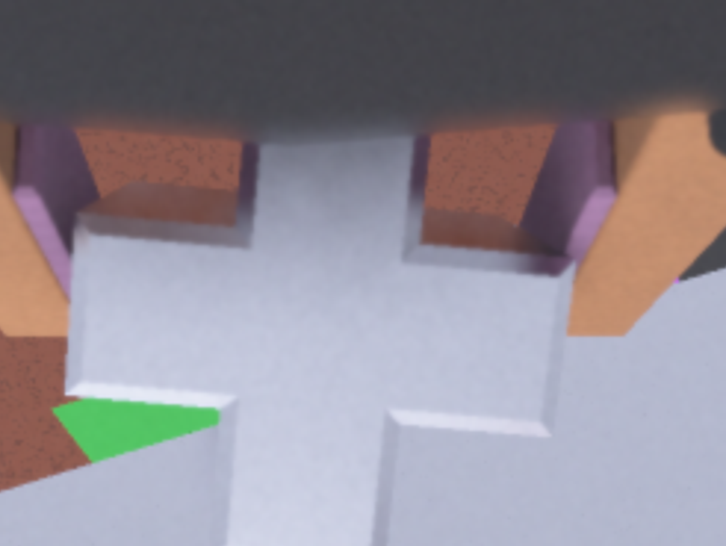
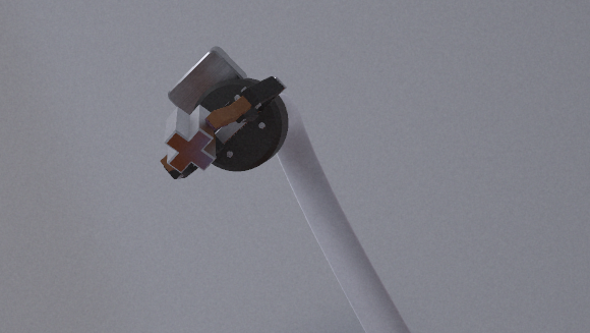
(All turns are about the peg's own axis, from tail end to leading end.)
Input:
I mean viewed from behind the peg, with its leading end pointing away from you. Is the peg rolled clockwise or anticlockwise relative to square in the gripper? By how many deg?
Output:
Clockwise, 5 degrees
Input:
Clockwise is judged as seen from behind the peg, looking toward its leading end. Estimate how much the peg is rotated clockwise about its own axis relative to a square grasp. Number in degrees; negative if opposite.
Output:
+5
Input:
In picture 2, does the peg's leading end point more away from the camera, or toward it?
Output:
Toward
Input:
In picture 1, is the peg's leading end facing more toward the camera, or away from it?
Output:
Away
